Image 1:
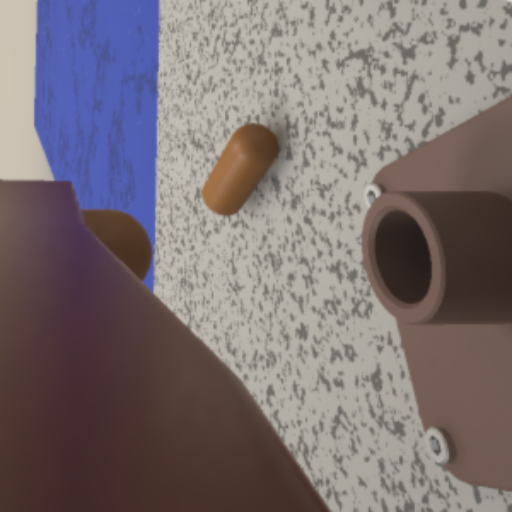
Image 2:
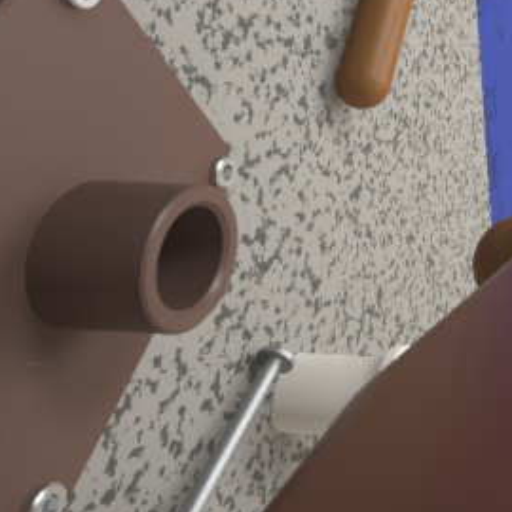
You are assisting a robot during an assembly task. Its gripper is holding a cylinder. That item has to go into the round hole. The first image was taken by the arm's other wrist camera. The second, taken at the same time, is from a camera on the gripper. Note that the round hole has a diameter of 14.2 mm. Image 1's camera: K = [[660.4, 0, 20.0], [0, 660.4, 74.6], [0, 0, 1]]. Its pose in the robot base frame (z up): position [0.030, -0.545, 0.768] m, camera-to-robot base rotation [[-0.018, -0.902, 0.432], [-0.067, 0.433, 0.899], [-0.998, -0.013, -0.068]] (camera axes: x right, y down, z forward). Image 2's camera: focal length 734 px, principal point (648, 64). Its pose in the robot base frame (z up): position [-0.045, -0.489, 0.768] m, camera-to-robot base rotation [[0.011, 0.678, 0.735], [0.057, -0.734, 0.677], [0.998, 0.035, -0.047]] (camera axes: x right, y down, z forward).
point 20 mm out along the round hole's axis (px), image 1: (273, 257)
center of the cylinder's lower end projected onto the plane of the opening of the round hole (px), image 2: (207, 249)
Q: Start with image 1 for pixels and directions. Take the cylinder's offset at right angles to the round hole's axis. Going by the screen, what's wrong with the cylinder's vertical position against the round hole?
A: It's high
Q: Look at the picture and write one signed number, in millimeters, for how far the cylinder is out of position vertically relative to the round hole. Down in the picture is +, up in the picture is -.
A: -1.1 mm
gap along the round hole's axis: 38.7 mm
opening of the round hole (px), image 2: (196, 257)
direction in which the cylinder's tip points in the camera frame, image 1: [1.00, -0.01, 0.04]
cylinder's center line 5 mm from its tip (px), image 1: (118, 251)
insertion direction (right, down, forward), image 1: [1.00, 0.01, 0.07]
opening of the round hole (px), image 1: (397, 256)
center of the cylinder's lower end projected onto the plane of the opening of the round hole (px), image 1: (387, 249)
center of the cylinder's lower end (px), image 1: (150, 250)
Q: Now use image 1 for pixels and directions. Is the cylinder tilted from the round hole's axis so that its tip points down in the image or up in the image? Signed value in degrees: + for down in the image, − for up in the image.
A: -1.1
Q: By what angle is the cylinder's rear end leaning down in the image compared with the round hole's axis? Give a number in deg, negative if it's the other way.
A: 1.1
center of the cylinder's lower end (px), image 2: (474, 262)
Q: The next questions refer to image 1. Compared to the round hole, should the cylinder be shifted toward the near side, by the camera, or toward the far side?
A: Toward the near side, 2.3 mm.
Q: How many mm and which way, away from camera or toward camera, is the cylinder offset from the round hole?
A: 2.3 mm away from the camera.
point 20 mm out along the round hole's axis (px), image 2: (336, 264)
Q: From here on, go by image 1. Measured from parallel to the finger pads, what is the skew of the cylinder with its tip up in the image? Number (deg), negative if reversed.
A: 1.7
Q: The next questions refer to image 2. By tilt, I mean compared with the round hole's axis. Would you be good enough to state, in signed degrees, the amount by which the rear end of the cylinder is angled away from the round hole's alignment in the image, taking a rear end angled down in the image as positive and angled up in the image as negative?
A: -2.1°
